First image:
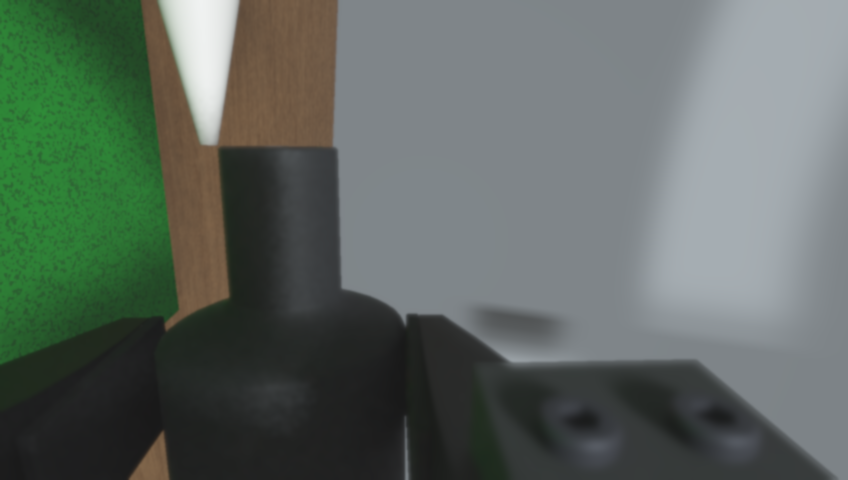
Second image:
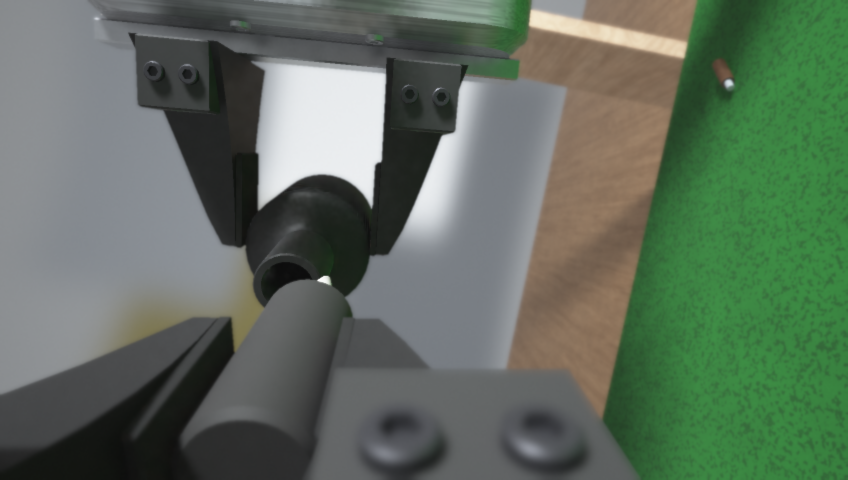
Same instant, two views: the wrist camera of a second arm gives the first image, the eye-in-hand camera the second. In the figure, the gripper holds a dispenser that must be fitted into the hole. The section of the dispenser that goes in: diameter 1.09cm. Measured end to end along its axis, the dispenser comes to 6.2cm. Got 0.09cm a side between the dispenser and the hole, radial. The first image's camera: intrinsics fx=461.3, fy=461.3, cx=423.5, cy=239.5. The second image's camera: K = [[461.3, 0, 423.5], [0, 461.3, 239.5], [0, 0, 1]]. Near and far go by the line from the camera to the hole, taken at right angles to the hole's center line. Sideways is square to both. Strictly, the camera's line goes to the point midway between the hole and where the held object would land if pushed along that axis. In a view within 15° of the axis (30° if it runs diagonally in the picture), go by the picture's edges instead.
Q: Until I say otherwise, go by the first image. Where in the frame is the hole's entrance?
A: [279, 146]
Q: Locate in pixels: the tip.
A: [209, 144]
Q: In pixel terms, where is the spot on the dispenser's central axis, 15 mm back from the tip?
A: [200, 30]
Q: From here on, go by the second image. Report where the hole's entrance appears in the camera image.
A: [287, 286]
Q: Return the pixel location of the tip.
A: [326, 280]
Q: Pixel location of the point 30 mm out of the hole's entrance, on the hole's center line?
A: [251, 348]
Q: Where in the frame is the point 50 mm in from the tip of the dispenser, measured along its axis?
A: [273, 409]
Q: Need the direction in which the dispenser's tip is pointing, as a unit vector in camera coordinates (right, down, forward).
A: [-0.06, -0.28, 0.96]
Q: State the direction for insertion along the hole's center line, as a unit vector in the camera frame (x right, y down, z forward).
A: [-0.07, -0.28, 0.96]
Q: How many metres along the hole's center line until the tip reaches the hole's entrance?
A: 0.000 m
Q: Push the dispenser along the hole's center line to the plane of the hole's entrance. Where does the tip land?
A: [326, 279]
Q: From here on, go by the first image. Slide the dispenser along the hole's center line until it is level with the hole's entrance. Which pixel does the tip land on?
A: [209, 145]
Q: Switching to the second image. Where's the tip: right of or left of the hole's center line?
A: right
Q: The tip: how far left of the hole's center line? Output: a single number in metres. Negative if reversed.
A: -0.008
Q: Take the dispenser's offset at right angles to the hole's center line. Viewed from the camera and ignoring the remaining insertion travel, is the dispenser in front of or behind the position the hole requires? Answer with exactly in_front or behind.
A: in_front
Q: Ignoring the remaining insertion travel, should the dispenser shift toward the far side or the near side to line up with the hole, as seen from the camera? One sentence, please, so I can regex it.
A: It should shift toward the far side.
